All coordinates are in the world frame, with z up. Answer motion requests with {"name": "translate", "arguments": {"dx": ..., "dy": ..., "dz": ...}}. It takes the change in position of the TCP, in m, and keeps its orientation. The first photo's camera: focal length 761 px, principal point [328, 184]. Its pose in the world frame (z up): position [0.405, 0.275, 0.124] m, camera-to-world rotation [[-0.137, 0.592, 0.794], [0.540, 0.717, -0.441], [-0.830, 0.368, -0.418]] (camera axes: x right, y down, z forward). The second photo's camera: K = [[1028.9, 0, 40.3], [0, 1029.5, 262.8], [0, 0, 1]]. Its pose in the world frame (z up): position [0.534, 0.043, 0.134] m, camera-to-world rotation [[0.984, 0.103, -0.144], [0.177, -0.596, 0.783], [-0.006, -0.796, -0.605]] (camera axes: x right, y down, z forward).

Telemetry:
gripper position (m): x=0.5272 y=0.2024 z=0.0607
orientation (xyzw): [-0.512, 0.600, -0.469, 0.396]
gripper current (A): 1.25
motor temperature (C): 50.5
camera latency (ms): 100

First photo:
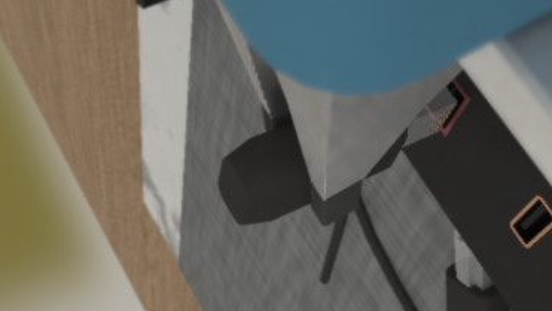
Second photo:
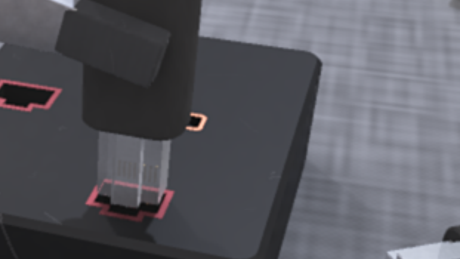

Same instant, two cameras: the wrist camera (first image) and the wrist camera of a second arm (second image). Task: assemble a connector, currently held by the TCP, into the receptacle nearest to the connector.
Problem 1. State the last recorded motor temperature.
50.5 C
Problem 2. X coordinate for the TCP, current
0.5272
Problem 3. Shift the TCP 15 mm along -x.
{"name": "translate", "arguments": {"dx": -0.0150, "dy": 0.0000, "dz": 0.0000}}
